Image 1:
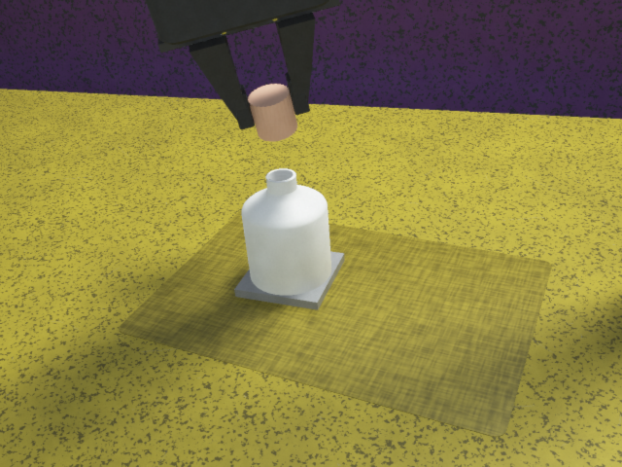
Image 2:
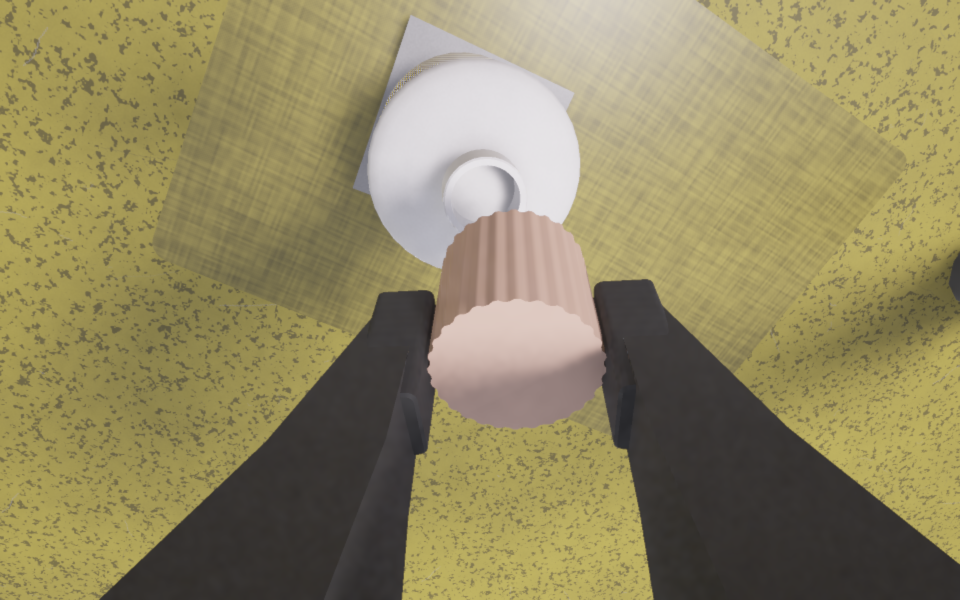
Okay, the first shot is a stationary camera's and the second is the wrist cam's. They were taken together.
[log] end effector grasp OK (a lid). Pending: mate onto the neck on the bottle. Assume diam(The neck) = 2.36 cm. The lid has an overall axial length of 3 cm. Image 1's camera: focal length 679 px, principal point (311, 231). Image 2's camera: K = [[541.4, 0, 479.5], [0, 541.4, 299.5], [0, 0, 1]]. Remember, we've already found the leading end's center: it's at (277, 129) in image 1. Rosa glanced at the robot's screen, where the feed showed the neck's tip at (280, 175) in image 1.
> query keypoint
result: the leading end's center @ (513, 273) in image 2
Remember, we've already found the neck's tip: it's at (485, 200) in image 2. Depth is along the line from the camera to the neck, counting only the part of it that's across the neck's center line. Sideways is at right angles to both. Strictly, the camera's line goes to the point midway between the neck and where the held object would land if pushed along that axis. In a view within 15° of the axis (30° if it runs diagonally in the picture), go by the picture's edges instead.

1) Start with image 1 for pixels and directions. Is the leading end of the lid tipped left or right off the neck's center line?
right
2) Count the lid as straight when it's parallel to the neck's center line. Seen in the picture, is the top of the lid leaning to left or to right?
left
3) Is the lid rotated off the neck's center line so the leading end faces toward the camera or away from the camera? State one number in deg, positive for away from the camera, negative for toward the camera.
10
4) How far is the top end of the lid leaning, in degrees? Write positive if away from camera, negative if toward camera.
-10°
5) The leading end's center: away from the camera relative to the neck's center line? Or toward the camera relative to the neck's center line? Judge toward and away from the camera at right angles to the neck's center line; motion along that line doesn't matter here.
toward
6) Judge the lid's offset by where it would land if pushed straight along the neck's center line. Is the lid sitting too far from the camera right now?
No
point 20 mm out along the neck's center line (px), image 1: (278, 151)
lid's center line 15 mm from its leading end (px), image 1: (273, 112)
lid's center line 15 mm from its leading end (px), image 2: (514, 316)
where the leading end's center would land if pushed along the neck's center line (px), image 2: (490, 216)
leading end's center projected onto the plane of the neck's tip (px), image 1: (282, 177)
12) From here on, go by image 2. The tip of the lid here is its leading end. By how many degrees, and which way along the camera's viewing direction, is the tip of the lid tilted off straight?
7° toward the camera
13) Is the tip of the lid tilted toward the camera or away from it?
toward
